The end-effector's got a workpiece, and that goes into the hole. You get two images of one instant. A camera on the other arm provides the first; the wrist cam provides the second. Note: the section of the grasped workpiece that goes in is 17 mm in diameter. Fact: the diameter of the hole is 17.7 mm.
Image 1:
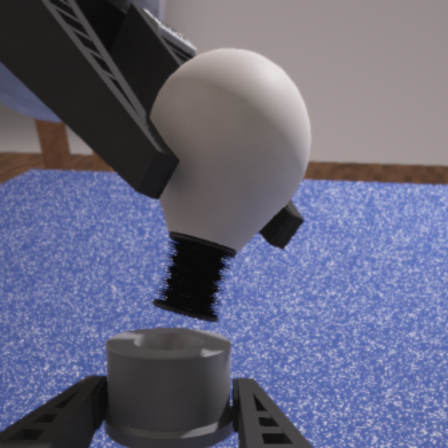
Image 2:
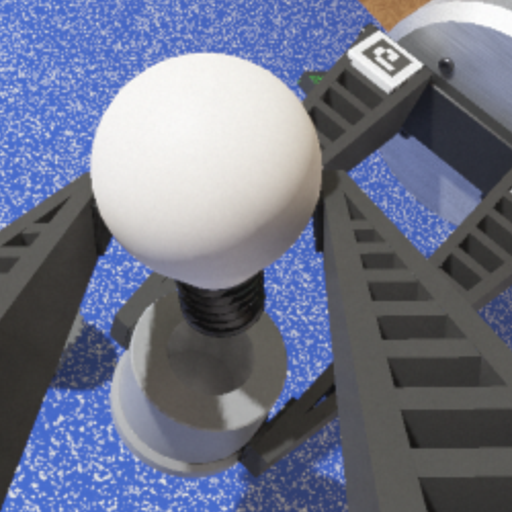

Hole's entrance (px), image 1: (169, 340)
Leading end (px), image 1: (184, 313)
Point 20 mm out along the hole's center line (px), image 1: (167, 259)
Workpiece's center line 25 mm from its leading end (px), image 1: (212, 206)
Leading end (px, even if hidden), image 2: (223, 302)
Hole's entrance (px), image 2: (211, 353)
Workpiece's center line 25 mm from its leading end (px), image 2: (214, 222)
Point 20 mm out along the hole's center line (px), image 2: (234, 304)
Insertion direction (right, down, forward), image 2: [-0.28, 0.58, 0.77]
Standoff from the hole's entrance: 8 mm
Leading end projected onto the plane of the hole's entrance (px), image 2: (214, 322)
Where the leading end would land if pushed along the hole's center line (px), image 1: (185, 346)

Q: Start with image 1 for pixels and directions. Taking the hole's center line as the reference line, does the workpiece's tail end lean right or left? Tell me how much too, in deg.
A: 15.0° right

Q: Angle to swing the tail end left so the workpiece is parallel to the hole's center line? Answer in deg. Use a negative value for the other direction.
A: 15.0

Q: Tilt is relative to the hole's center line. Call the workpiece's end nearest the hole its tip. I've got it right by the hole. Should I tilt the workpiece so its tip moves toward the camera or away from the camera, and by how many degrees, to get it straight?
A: Tip away from the camera, 7.0°

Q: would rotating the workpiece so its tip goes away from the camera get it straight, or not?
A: yes

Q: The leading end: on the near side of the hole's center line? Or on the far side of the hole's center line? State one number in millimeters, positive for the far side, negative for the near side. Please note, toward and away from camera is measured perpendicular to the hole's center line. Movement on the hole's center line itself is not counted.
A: -6

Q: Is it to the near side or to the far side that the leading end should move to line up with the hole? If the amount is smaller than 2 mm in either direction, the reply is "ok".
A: Far side

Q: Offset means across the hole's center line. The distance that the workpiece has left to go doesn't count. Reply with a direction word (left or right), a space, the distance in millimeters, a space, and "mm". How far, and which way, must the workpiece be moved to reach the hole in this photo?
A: left 4 mm

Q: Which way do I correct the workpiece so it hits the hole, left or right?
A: left
